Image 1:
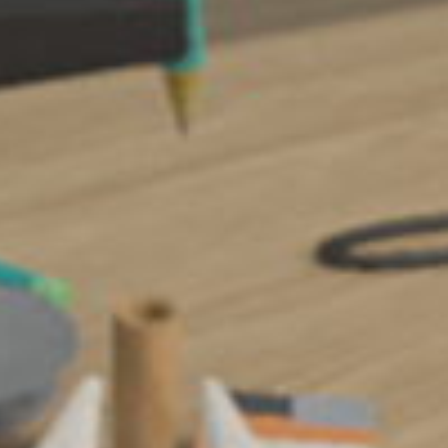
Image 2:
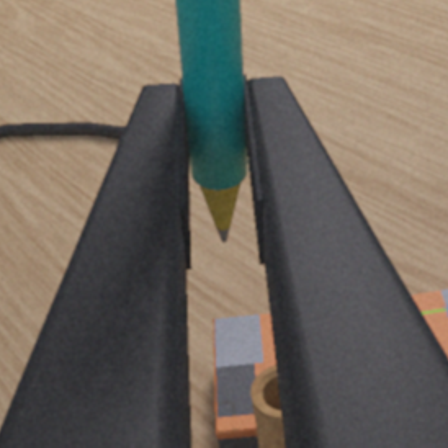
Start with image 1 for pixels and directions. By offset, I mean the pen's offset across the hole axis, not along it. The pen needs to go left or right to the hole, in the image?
Left
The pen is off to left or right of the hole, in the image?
Right
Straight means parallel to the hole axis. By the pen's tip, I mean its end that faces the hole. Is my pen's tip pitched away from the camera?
Yes.
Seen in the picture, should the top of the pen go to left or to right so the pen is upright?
right
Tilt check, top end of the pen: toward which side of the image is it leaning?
Left
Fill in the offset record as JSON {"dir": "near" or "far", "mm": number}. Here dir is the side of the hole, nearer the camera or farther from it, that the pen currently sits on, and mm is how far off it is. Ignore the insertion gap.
{"dir": "far", "mm": 8.4}
